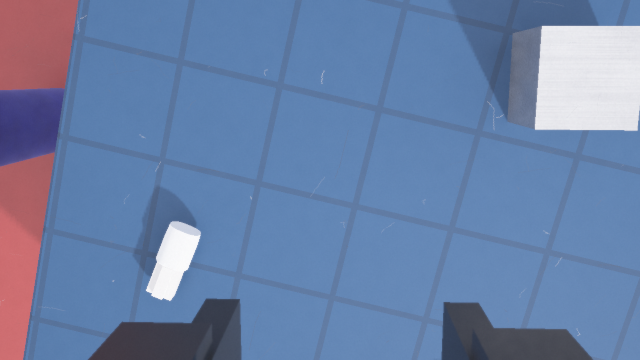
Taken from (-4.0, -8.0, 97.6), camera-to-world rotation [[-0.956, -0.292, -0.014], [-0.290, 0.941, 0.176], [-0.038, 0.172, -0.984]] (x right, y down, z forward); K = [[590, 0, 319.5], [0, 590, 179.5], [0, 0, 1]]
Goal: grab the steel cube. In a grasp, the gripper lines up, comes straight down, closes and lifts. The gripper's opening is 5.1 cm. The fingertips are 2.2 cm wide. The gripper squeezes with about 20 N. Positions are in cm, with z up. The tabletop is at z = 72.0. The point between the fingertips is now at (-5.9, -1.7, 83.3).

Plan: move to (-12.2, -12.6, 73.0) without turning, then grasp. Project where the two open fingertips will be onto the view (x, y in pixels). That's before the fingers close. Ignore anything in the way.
(507, 25) and (637, 25)

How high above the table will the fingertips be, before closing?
1.0 cm

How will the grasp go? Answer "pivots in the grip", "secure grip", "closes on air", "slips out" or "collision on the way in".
secure grip
